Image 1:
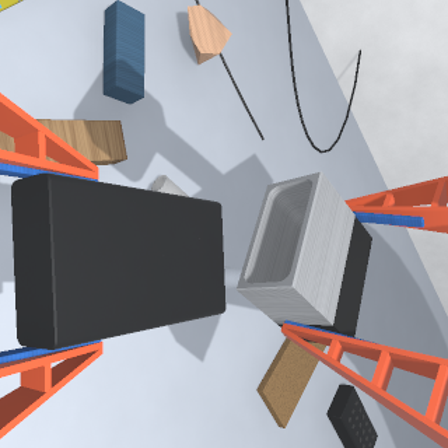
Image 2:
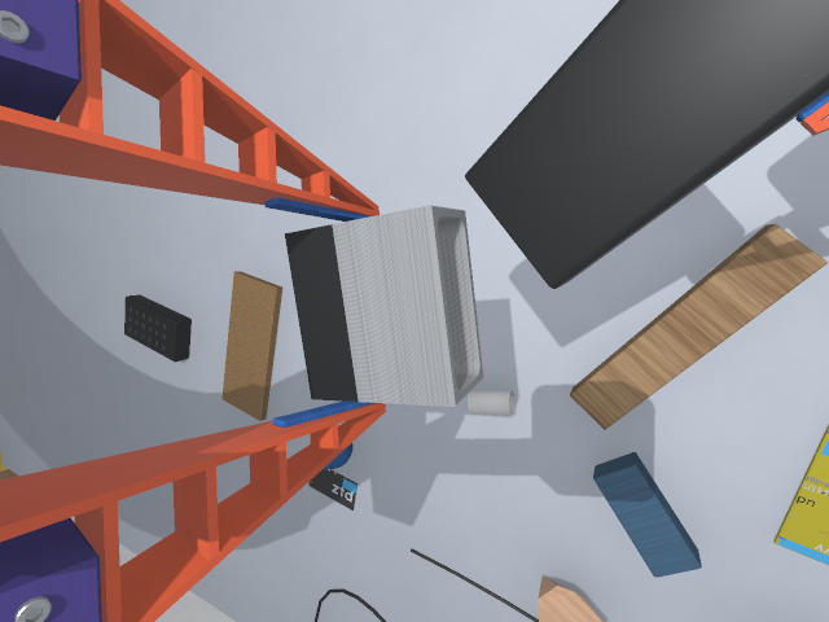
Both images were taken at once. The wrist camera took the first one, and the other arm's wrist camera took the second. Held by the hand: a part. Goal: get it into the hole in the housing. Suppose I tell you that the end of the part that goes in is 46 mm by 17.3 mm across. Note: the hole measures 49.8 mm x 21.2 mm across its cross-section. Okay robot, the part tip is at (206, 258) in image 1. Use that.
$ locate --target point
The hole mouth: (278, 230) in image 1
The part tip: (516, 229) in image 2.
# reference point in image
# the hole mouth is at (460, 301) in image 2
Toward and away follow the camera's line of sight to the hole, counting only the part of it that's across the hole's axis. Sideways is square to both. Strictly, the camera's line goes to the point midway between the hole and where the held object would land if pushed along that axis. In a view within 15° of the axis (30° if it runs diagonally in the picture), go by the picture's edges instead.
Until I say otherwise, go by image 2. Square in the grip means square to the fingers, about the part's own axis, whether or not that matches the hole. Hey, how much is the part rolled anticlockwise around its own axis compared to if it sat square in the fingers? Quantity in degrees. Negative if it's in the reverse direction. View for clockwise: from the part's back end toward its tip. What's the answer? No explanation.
1

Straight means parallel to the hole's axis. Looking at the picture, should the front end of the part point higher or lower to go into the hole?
higher

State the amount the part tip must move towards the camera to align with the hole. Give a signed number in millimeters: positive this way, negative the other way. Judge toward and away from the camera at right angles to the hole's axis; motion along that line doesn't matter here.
21

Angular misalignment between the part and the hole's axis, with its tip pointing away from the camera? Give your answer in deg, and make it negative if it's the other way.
13

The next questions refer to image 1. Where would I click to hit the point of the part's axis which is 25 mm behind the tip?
(171, 259)

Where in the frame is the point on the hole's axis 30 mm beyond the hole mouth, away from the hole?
(237, 186)

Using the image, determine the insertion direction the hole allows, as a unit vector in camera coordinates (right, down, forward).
[0.68, 0.51, 0.53]

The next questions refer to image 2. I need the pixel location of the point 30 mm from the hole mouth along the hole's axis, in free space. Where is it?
(568, 294)

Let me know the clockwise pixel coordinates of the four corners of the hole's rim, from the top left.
(436, 215), (463, 217), (481, 373), (457, 395)

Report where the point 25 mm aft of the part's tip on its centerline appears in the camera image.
(580, 170)

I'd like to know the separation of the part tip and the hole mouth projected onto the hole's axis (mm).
13

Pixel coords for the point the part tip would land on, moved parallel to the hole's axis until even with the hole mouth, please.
(476, 235)

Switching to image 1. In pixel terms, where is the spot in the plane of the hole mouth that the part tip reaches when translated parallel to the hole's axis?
(224, 274)
